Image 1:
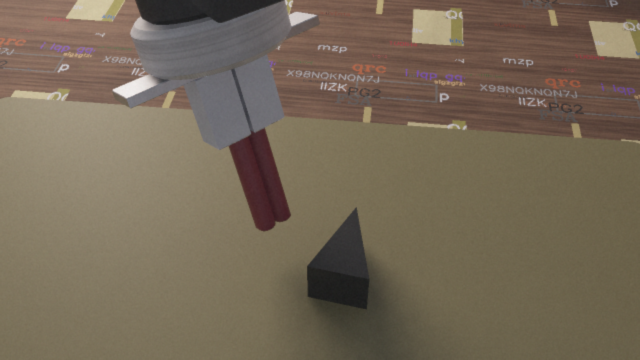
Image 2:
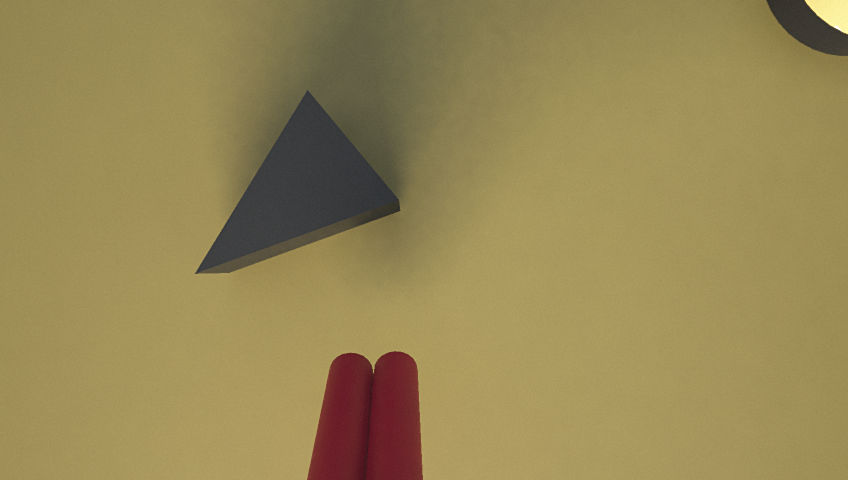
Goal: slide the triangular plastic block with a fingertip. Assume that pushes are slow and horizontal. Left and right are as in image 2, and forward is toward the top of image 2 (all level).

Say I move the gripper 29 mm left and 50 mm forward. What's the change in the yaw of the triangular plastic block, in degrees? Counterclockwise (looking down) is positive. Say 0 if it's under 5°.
-32
